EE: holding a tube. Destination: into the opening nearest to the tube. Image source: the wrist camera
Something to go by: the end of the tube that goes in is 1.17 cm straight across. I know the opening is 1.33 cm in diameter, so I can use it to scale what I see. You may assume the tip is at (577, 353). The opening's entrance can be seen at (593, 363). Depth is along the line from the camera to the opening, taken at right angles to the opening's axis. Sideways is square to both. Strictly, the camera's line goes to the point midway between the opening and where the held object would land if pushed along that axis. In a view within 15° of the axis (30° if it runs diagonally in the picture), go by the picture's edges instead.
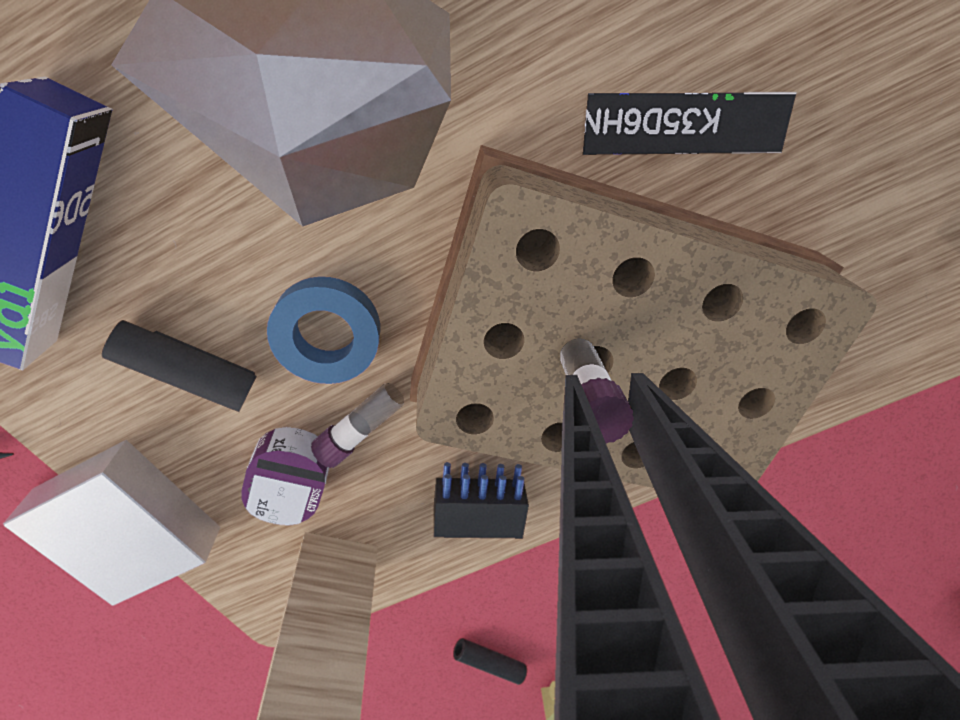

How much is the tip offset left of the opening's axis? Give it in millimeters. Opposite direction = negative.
3.7

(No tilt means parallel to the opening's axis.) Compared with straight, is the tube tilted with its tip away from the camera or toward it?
It's tilted with its tip away from the camera.

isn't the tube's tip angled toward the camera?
no

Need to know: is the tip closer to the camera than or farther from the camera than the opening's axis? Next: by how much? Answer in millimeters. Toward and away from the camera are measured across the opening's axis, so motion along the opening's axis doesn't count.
closer, 6.5 mm

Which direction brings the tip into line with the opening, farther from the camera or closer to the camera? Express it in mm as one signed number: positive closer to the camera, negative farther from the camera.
-6.5

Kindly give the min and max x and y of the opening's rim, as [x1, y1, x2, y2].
[574, 346, 613, 380]

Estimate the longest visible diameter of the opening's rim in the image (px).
40 px

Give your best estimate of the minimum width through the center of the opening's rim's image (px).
33 px

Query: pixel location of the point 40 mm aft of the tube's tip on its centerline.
(603, 415)

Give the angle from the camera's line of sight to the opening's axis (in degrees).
33.7°

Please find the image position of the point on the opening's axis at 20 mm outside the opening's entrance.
(609, 396)

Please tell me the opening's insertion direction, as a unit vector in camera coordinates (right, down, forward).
[-0.07, -0.50, 0.86]

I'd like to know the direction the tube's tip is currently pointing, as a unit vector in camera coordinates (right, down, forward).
[-0.03, -0.42, 0.91]

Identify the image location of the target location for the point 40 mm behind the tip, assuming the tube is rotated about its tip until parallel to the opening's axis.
(608, 426)

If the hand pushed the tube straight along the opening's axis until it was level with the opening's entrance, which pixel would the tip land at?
(576, 352)
